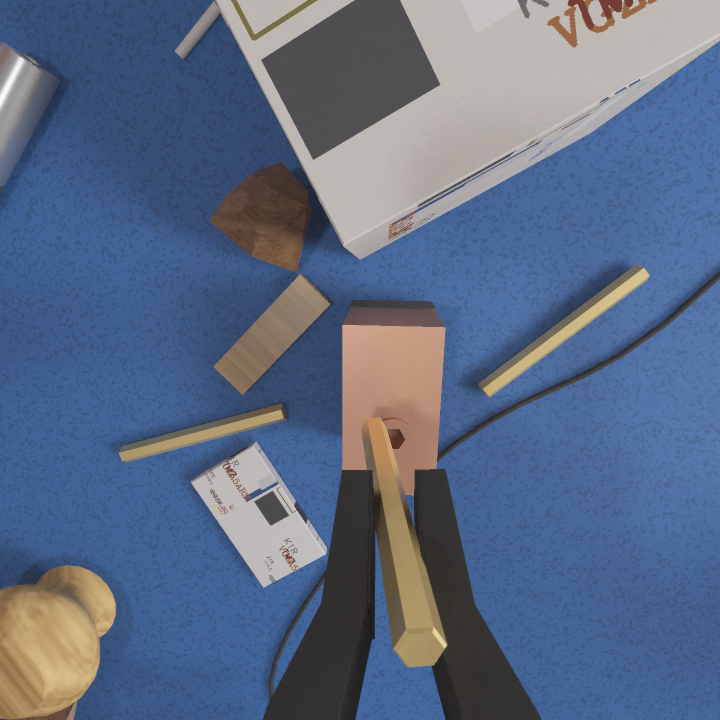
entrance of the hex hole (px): (392,439)
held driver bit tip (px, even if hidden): (373,427)
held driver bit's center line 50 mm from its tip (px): (393,522)
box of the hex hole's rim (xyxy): [380, 428, 404, 449]
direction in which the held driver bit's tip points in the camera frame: [-0.05, -0.25, 0.97]
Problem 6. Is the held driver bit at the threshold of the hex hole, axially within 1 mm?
no
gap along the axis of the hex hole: 10.8 mm
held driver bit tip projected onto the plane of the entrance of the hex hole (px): (374,414)
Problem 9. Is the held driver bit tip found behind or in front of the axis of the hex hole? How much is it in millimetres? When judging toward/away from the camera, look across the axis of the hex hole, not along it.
in front, 8.9 mm
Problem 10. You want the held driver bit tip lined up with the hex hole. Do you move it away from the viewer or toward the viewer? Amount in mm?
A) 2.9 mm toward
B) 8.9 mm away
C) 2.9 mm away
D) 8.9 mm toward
B
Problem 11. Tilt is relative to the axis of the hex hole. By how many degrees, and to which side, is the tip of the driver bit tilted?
7° to the left
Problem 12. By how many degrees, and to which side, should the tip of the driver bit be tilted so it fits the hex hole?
7° to the right
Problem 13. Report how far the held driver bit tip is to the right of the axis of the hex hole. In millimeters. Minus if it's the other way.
-6.4
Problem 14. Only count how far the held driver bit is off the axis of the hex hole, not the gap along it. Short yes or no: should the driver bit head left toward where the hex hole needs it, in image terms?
No
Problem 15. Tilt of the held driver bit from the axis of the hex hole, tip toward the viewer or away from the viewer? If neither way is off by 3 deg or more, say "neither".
neither
